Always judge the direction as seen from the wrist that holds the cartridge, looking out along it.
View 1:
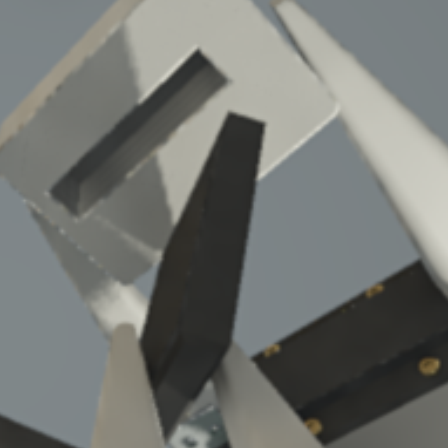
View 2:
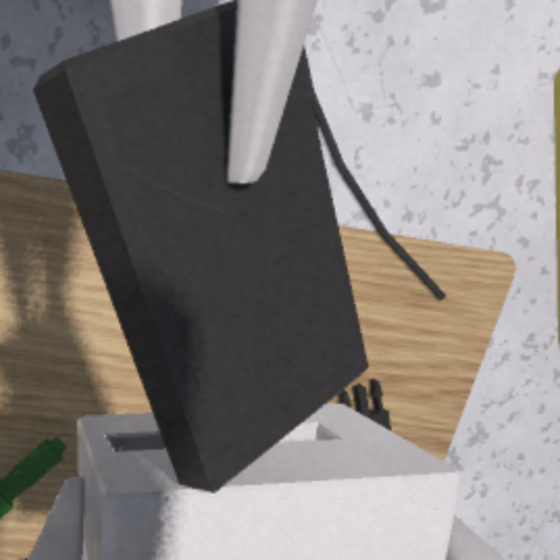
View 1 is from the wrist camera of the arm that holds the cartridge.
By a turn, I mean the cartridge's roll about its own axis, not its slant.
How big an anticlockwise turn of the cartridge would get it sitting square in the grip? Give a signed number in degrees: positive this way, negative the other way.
8.4
